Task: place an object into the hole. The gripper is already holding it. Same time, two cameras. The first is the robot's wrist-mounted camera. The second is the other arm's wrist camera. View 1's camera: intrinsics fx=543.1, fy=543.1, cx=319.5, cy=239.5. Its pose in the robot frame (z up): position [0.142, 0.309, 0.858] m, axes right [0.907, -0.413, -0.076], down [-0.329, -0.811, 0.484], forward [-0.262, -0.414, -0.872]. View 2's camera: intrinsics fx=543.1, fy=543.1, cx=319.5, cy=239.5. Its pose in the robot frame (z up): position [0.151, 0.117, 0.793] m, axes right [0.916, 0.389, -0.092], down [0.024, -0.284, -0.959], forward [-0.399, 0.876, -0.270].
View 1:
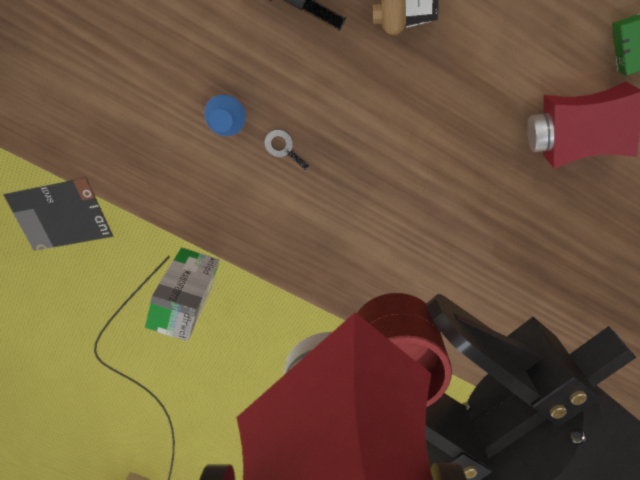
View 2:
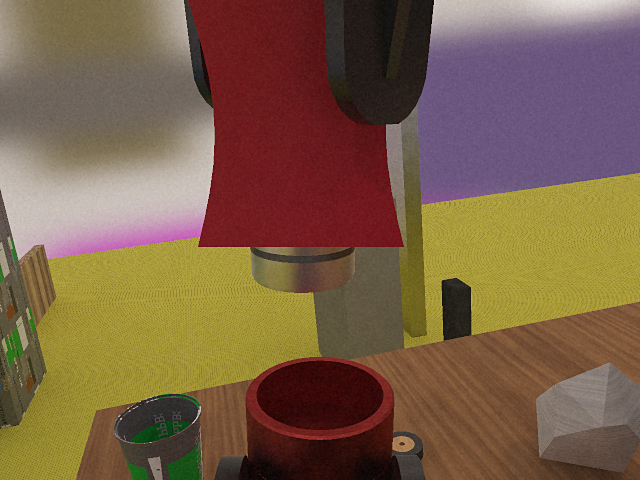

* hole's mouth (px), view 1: [403, 376]
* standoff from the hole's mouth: 14.5 mm
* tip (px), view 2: [303, 274]
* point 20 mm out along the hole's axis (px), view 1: [413, 427]

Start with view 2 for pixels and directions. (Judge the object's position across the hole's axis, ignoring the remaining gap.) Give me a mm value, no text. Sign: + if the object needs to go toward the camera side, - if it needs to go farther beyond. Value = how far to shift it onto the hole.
25.7

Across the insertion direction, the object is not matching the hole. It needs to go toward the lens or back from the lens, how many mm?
Toward the lens, 25.7 mm.
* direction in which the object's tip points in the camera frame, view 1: [0.01, -0.43, 0.90]
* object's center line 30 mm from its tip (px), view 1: [332, 460]
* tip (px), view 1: [331, 368]
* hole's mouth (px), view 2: [319, 391]
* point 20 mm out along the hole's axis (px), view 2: [319, 294]
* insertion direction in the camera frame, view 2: [0.00, 0.96, 0.28]
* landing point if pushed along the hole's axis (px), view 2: [303, 332]
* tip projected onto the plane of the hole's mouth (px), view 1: [330, 334]
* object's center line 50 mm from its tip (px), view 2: [301, 44]

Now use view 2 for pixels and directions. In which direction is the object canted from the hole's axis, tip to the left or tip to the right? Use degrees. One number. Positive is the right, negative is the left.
0

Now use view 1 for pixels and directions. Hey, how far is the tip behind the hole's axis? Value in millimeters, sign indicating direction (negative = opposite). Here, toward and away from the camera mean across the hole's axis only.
-17.1

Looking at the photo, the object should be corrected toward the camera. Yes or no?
No
